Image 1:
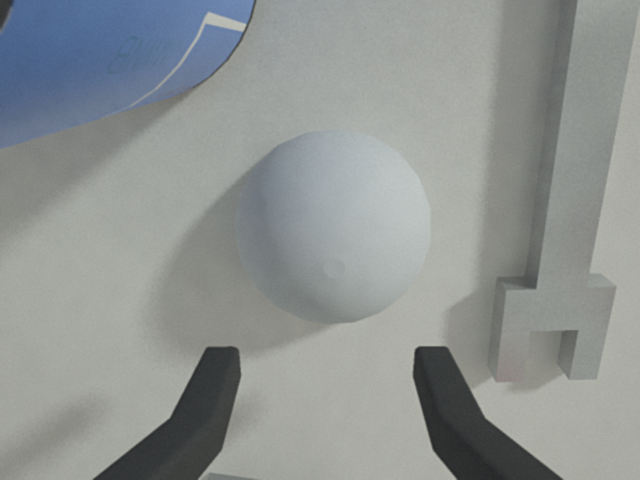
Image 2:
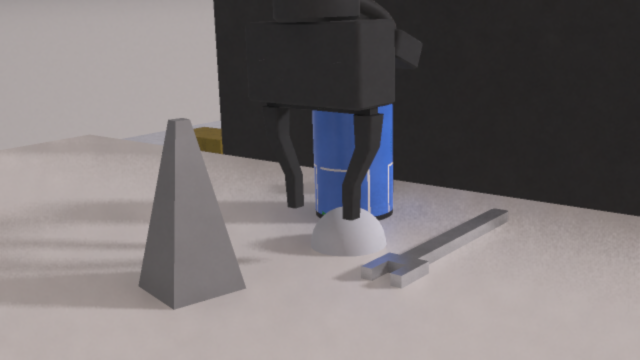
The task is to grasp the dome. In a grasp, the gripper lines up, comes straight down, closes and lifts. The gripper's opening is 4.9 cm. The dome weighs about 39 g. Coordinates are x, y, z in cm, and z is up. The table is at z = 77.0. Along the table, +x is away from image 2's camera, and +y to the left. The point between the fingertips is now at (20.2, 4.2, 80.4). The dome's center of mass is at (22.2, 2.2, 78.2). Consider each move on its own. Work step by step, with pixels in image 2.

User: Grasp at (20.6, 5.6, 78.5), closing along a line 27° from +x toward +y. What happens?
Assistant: Open fingertips: (293, 226) and (320, 241)
Their height above the table: 1.5 cm
Way in: clear.
Between the pads: nothing. They close 0.5 cm to the side of it.
Answer: The fingers miss it, and close on air.

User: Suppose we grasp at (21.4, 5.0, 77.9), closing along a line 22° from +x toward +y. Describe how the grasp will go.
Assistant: Open fingertips: (304, 229) and (326, 246)
Their height above the table: 0.9 cm
Way in: clear.
The fingers overlap it by 1.2 cm from their tips.
They meet a corner or a slope.
That's too steep for friction to hold.
Answer: It slips out as the fingers close.
